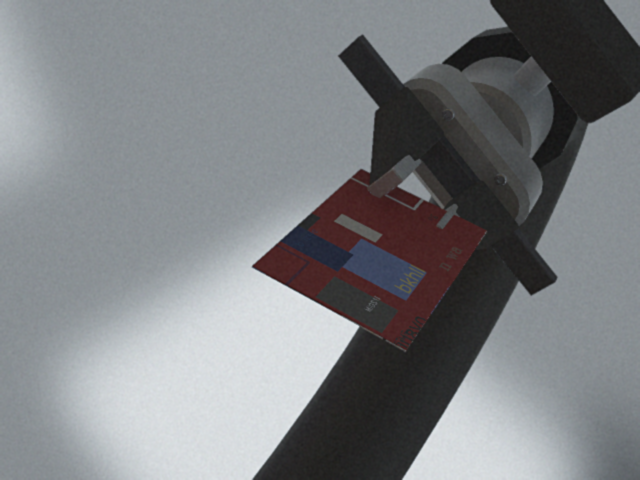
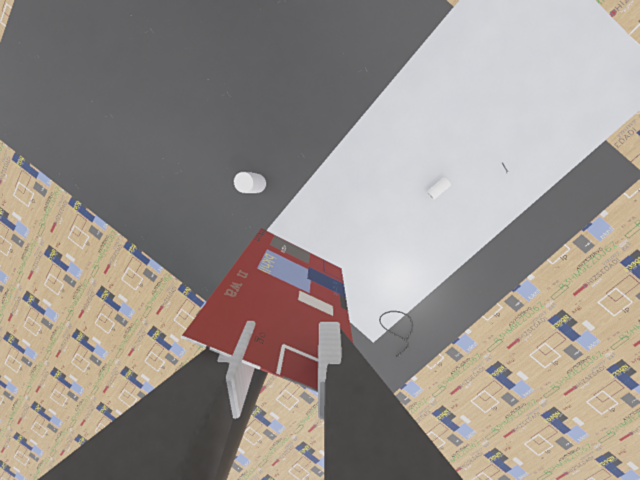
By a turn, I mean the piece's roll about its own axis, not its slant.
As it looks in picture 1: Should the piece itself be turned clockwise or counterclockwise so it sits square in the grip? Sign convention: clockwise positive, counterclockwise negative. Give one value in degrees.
28

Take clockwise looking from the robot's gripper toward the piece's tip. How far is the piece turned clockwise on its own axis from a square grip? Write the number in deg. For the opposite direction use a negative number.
28

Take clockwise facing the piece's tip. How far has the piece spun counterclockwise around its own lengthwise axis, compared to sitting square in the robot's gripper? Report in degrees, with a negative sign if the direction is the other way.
28
